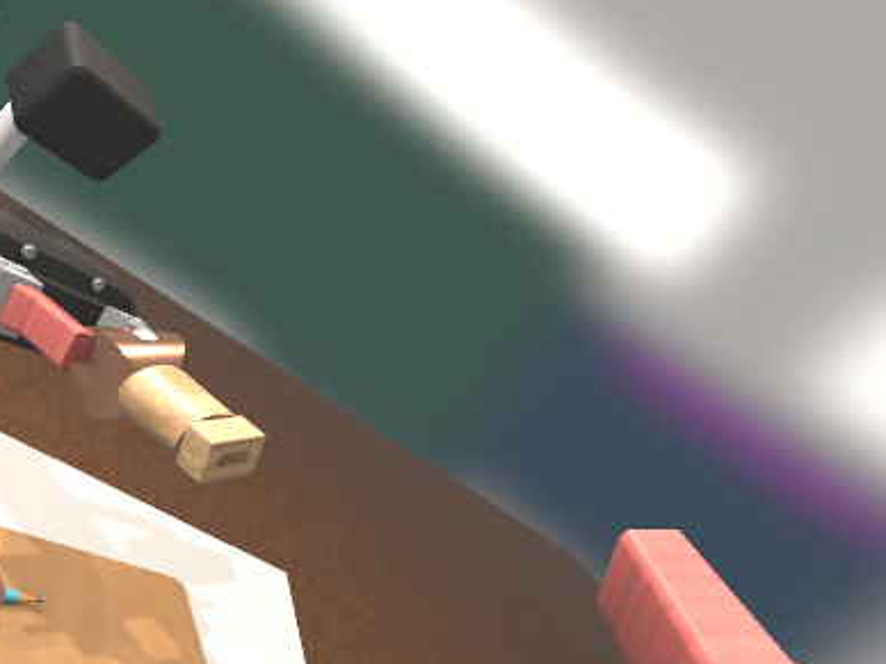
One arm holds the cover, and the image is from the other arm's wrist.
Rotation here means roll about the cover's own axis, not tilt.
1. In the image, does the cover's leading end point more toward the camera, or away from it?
Toward
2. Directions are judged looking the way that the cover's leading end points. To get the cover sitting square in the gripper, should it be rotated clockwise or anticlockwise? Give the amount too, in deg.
18° anticlockwise
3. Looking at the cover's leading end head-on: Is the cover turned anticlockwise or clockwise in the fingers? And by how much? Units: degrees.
18° anticlockwise
